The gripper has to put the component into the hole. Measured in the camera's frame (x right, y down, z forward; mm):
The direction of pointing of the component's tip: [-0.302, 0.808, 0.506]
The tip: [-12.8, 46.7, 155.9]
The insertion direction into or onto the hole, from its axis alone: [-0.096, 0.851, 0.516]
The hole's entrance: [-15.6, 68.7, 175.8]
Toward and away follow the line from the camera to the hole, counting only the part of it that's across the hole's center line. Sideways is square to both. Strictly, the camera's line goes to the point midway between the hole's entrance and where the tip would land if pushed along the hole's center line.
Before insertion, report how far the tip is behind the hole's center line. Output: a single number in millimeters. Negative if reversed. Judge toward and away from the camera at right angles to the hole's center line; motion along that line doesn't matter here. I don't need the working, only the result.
-6

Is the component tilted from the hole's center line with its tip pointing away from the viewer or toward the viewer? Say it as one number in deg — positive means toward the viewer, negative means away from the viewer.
-1

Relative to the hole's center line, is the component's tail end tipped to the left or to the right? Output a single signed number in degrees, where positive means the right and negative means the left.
12
